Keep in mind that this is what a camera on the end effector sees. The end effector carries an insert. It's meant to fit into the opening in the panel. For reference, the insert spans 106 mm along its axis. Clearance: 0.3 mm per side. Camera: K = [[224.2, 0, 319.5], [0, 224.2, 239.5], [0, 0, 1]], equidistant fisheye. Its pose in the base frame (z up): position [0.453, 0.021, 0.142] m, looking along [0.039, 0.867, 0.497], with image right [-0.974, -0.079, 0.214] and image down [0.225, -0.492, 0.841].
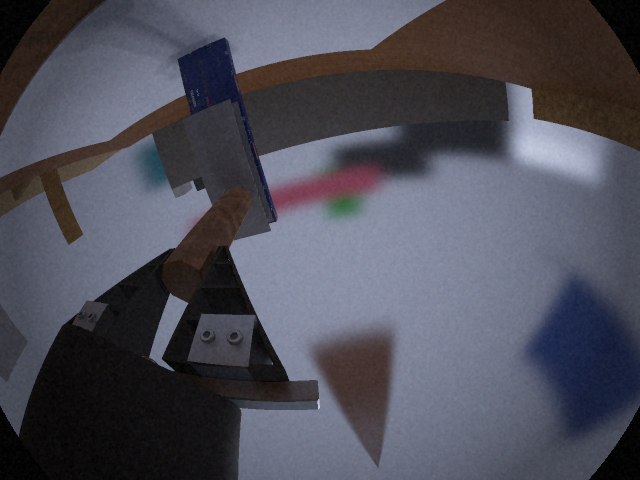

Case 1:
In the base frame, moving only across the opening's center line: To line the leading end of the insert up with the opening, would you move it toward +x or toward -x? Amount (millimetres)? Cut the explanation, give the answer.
3 mm +x
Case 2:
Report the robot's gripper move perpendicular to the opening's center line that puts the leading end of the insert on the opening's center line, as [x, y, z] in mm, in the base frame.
[3.1, 0.0, -1.5]
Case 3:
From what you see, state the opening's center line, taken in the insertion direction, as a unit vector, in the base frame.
[0.00, 1.00, 0.00]
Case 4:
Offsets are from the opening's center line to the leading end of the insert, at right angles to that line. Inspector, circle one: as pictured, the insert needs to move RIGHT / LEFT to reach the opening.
Left
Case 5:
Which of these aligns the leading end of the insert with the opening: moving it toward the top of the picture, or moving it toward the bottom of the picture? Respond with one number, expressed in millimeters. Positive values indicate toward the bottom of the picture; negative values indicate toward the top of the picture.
-1
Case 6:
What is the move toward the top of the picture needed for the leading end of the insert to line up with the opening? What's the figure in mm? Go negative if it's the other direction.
1
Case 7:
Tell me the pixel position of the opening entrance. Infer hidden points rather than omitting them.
(235, 198)
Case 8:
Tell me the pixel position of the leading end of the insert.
(238, 200)
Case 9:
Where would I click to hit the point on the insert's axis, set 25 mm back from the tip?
(230, 211)
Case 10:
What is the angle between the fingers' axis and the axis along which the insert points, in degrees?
5
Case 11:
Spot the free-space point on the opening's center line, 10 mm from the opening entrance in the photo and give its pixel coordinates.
(232, 202)
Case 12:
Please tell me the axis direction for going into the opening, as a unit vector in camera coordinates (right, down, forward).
[-0.08, -0.49, 0.87]
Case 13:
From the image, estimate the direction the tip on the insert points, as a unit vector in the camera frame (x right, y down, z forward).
[-0.08, -0.49, 0.87]
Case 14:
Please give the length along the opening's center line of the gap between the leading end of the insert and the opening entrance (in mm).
3
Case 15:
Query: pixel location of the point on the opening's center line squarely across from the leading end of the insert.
(234, 199)
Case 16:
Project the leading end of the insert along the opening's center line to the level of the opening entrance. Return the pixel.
(239, 199)
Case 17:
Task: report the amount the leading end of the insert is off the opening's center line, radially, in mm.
3
